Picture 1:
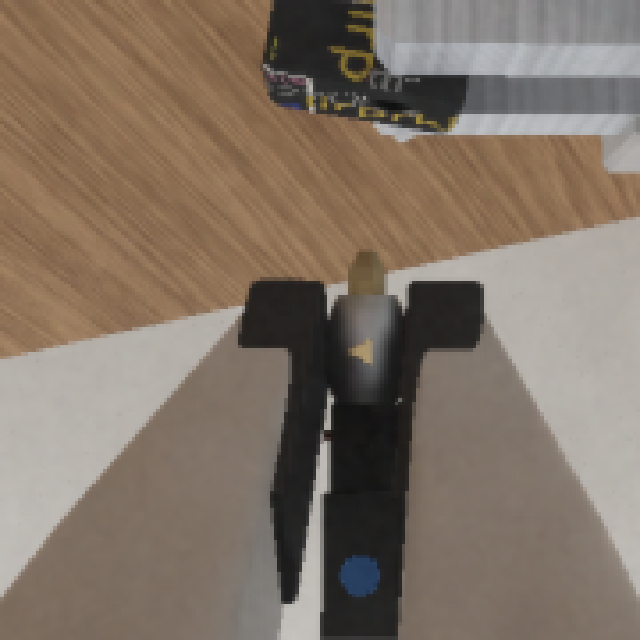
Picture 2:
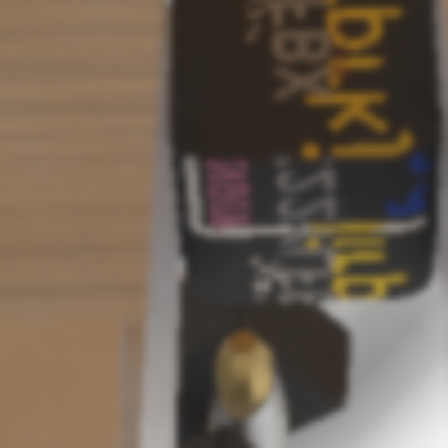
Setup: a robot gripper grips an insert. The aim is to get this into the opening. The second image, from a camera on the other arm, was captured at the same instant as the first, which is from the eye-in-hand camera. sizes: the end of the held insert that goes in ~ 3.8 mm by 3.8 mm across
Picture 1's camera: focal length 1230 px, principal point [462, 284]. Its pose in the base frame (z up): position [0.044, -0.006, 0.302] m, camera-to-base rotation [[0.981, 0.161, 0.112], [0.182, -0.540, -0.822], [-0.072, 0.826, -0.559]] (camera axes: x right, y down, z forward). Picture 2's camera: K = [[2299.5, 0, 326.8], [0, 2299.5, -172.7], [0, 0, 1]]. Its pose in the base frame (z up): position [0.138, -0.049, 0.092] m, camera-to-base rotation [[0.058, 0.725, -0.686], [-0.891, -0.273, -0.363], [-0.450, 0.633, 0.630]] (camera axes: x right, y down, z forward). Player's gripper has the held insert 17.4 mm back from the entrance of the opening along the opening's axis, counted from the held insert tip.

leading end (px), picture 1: [367, 252]
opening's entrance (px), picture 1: [390, 106]
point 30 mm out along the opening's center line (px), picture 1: [348, 368]
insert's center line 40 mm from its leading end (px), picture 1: [363, 629]
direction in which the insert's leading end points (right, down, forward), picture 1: [0.00, -0.99, 0.10]
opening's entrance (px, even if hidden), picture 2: [291, 207]
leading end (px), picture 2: [243, 343]
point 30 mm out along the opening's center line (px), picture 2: [299, 426]
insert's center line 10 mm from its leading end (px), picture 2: [248, 427]
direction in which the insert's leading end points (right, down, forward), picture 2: [-0.02, -0.79, -0.62]
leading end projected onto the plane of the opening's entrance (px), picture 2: [234, 209]
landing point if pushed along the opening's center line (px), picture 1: [392, 97]
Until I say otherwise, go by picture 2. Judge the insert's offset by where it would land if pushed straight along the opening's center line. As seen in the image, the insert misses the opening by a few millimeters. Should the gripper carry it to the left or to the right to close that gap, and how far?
To the right, 3.9 mm
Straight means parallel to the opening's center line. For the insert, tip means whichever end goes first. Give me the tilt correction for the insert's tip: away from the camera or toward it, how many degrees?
Toward the camera, 8.5°
